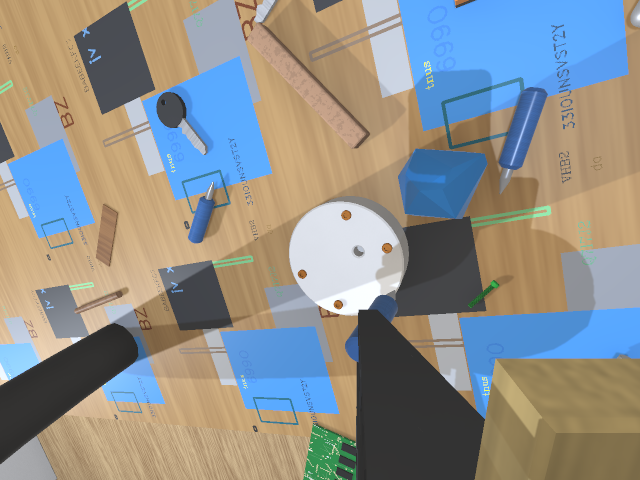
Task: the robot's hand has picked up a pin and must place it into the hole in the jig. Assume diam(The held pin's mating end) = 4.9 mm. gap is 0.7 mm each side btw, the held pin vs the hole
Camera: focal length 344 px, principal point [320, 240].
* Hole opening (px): [358, 251]
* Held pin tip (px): [394, 290]
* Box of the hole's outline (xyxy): [353, 246, 363, 256]
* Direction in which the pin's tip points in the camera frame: [0.45, -0.32, 0.83]
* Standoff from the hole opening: 30 mm
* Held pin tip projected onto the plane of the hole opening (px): [403, 269]

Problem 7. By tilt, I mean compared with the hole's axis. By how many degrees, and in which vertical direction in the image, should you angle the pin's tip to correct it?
4° down

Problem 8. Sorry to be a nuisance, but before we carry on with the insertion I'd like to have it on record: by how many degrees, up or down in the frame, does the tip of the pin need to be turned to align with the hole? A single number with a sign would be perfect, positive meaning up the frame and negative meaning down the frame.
-4°

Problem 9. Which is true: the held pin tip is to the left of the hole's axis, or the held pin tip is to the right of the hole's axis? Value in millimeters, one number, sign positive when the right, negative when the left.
27

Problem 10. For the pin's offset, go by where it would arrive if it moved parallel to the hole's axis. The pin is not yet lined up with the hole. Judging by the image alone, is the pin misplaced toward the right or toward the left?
Toward the right

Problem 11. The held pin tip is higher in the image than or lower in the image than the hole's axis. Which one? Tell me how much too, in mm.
8 mm lower

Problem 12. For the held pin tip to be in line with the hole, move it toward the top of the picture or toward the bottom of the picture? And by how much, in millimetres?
8 mm up

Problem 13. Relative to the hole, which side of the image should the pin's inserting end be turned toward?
Left
